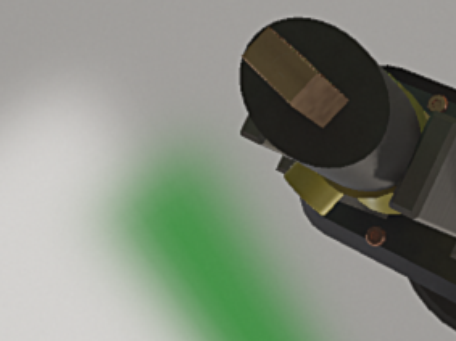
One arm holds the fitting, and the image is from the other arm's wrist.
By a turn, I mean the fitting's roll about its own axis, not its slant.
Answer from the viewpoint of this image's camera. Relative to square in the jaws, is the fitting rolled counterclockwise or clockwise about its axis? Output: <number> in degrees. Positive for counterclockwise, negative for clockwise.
-19

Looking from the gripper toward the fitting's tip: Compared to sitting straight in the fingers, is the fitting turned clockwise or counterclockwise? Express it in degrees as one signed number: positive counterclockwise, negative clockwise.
19

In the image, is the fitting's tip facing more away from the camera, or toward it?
Toward

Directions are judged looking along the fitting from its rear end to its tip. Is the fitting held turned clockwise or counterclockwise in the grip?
Counterclockwise

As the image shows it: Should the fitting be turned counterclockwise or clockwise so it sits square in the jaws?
Counterclockwise
